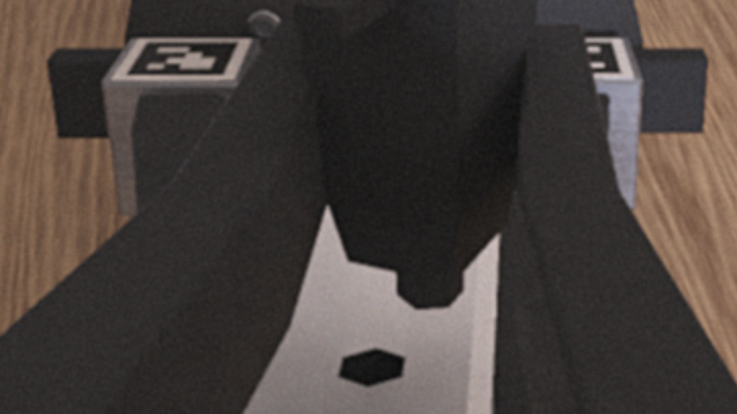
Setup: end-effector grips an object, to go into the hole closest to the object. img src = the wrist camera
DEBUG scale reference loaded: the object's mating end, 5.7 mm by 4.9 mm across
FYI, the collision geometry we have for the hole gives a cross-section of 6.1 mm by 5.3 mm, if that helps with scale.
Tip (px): [430, 294]
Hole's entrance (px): [372, 367]
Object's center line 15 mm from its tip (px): [426, 130]
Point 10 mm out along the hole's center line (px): [367, 259]
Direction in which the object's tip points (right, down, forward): [-0.03, 0.91, 0.42]

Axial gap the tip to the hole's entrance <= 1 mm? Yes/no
No
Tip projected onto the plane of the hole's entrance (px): [431, 351]

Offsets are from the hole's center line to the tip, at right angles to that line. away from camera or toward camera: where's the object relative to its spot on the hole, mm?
away from camera, 2.0 mm

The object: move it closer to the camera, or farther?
Closer

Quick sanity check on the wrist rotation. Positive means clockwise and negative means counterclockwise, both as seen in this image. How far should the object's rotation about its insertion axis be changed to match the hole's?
-23°

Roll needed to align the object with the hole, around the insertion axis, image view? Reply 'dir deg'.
ccw 23

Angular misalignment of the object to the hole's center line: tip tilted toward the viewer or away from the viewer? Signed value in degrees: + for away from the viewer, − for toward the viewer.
3

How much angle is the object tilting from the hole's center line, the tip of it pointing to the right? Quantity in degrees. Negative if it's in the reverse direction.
0
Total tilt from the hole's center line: 3 deg
